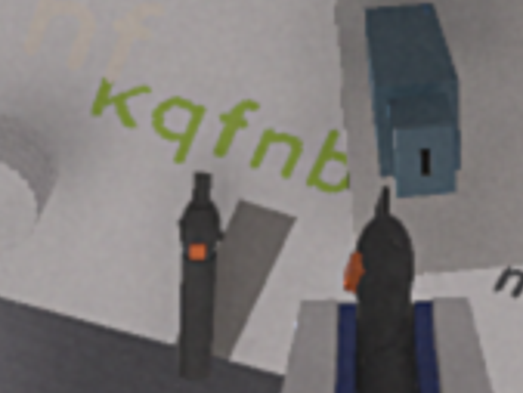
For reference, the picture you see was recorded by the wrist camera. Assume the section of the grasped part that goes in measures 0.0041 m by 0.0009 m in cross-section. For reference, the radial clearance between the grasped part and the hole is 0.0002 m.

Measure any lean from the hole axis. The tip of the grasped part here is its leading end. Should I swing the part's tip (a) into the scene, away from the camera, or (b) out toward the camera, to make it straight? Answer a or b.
b
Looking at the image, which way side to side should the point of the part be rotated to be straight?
Left
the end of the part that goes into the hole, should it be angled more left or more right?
left
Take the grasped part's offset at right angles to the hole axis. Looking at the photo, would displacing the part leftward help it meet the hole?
No
